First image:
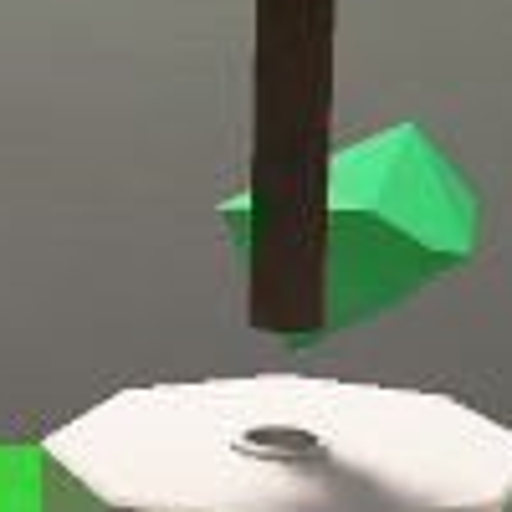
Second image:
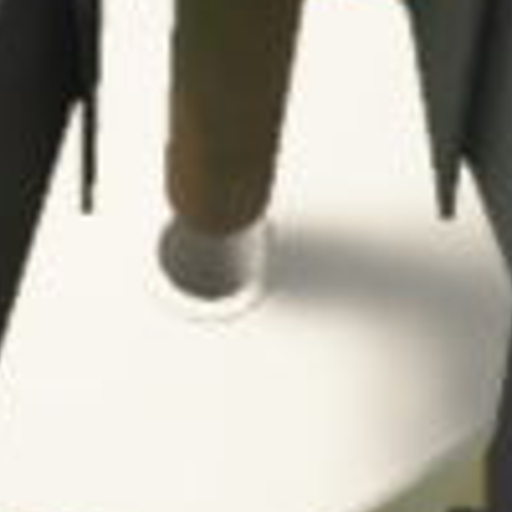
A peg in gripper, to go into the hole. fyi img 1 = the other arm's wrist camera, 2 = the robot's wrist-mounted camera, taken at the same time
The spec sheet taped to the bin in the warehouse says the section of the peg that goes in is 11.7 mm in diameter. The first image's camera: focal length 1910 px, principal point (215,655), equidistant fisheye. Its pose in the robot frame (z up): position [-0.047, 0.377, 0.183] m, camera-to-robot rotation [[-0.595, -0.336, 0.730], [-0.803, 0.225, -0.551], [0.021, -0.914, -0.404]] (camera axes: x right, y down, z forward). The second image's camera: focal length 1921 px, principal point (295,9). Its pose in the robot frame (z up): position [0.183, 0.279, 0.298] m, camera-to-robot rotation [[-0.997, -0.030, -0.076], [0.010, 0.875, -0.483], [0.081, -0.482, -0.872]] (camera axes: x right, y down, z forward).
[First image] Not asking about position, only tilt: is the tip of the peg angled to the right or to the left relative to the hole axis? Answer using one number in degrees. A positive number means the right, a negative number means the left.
0.1
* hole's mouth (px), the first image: (281,436)
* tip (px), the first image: (285,323)
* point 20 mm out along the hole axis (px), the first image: (285,312)
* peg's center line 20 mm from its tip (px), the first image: (289,196)
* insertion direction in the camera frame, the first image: [-0.02, 0.91, 0.40]
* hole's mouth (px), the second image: (210,250)
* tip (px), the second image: (218,185)
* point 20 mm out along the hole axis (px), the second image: (218,178)
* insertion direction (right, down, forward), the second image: [-0.08, 0.48, 0.87]
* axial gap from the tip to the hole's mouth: 18 mm
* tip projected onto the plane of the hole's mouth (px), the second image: (211,250)
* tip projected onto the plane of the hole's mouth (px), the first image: (282,436)
